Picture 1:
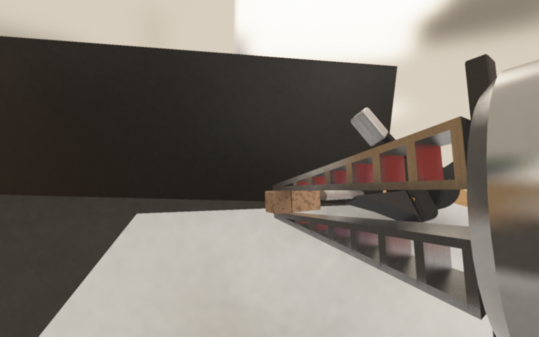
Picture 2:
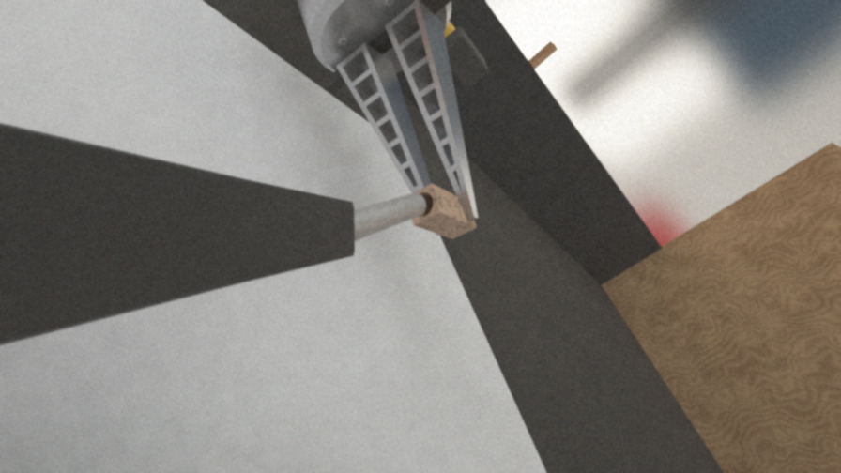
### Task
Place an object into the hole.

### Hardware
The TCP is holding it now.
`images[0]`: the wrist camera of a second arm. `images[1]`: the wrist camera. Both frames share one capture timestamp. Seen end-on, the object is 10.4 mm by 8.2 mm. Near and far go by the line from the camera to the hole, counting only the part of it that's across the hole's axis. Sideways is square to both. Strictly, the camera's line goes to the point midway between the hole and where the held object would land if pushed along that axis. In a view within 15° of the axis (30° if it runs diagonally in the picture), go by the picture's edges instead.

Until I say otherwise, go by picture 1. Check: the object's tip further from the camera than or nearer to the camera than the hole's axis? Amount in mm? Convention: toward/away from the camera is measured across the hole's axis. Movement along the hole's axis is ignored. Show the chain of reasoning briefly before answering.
Picture 1: tip at [320, 196], hole at [313, 199]
Picture 2: tip at [415, 204], hole at [422, 204]
Let g be the gap along the axis, d the offset away from picture 1's camera, and s the offset downward in picture 1
s ≈ -1.9 mm
In picture 1 it looks 5.7 mm out along the axis: 0.81 g - 0.59 d = 5.7
In picture 2 it looks 1.4 mm across the axis (down is positive): 0.75 d + 0.66 s = 1.4
Solving: g = 9.6 mm, d = 3.5 mm
Answer: Further, 3.5 mm
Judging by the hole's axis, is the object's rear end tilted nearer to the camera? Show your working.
Tip at [320, 196]
50 mm back along its center line: [346, 195]
If it were straight, that would be at [366, 193]
The difference has a component of 16.8 px further from the camera
At about 0.83 px/mm, that's 16.8 / 0.83 = 20.2 mm
Its rear end leans asin(20.2 / 50) = 24° that way, so its tip points nearer to the camera
Answer: No
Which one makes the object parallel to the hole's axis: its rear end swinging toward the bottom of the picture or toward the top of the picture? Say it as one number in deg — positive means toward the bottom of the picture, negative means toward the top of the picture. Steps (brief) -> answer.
Tip at [320, 196]
50 mm back along its center line: [346, 195]
If it were straight, that would be at [366, 193]
The difference has a component of 0.7 px toward the bottom of the picture
At about 1.11 px/mm, that's 0.7 / 1.11 = 0.6 mm
Its rear end leans asin(0.6 / 50) = 1° that way, so its tip points toward the top of the picture
Answer: -1
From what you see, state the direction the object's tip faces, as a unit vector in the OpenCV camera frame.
[-0.65, -0.07, -0.76]
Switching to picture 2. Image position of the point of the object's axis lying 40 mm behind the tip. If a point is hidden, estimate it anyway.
[363, 222]
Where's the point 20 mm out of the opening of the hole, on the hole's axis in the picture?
[396, 193]
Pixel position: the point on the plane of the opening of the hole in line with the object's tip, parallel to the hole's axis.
[427, 209]
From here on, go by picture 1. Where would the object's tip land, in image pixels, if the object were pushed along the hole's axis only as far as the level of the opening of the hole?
[311, 196]
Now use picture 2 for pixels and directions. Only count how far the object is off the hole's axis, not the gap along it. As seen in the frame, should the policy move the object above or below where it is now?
Above
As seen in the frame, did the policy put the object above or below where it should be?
Below
